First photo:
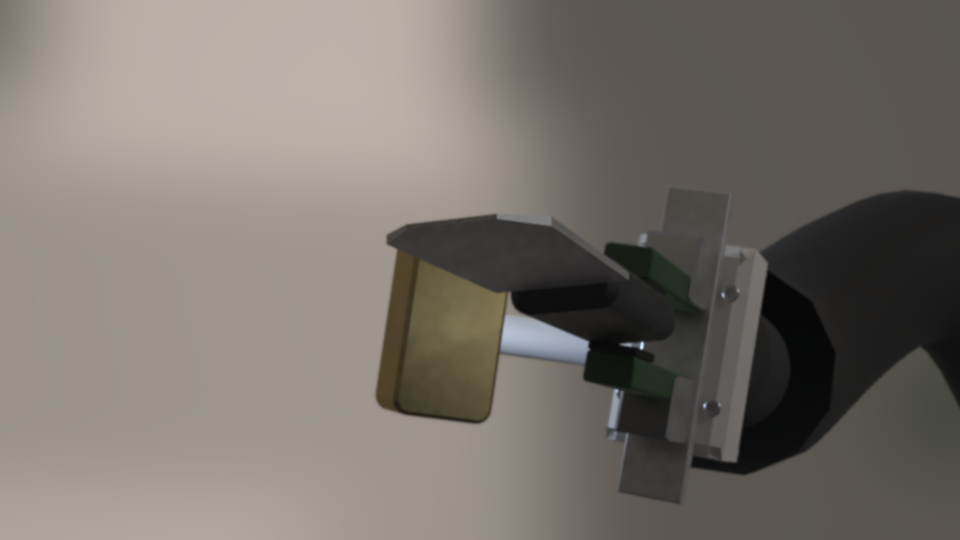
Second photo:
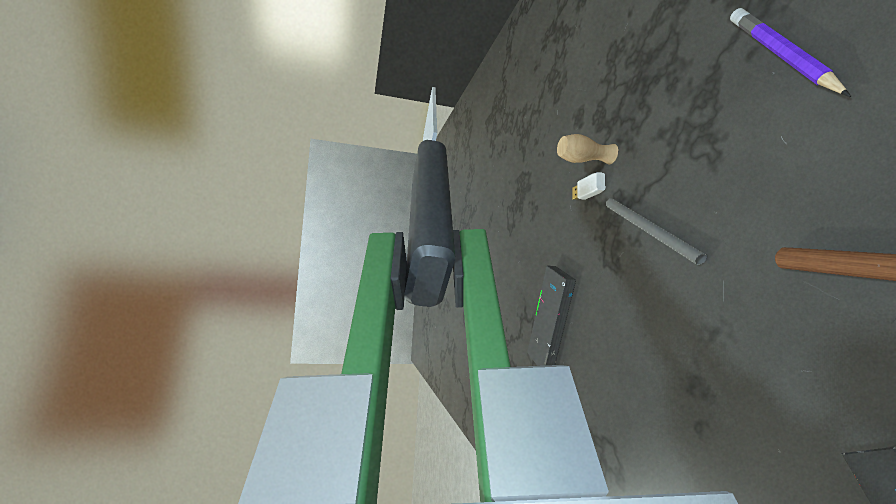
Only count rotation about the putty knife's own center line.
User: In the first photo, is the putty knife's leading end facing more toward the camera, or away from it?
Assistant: toward
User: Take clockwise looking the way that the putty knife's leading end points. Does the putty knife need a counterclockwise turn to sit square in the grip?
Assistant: yes
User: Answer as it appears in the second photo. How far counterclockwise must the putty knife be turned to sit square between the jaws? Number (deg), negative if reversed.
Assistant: 14
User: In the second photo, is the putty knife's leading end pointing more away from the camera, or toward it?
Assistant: away
